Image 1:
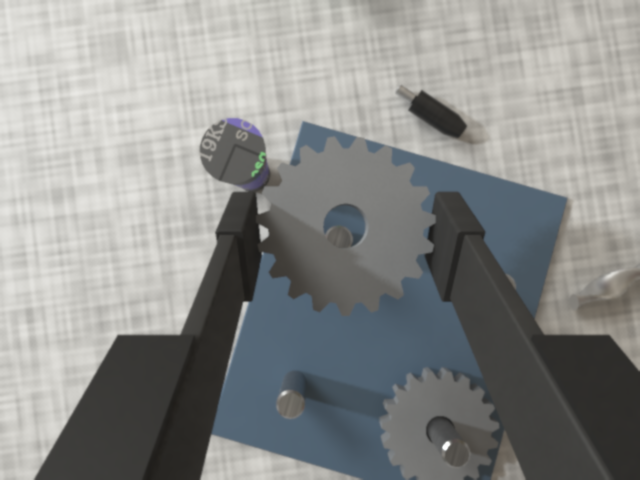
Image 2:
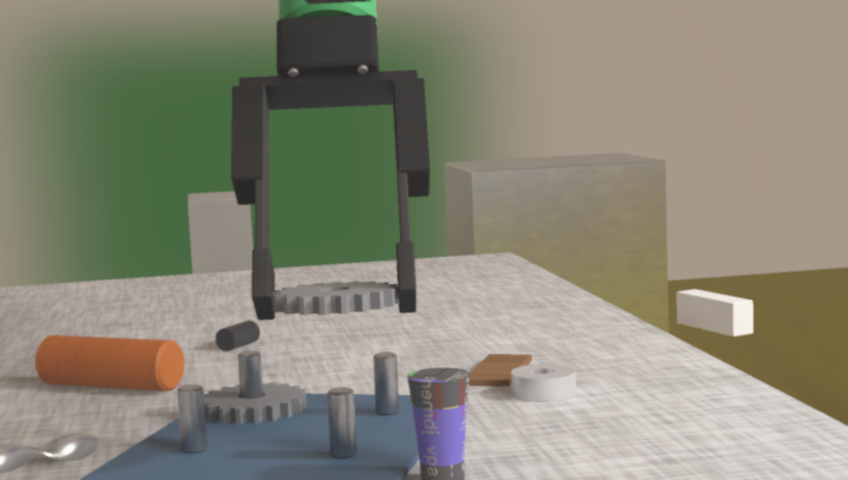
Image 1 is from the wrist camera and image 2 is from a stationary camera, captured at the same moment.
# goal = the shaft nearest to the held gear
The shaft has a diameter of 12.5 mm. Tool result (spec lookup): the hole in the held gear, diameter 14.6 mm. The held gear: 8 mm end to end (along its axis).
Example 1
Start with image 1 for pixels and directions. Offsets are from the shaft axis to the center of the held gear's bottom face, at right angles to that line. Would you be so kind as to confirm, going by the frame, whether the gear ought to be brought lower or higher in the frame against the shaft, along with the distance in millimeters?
Lower, 2.8 mm
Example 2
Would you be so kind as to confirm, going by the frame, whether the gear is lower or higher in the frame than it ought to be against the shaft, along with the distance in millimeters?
Higher, 2.8 mm
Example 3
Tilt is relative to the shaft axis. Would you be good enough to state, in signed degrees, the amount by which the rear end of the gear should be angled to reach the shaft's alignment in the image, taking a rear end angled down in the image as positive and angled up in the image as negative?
-3°
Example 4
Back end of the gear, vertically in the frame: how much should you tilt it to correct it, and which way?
3°, up
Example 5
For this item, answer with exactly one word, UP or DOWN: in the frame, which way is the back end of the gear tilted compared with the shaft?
DOWN
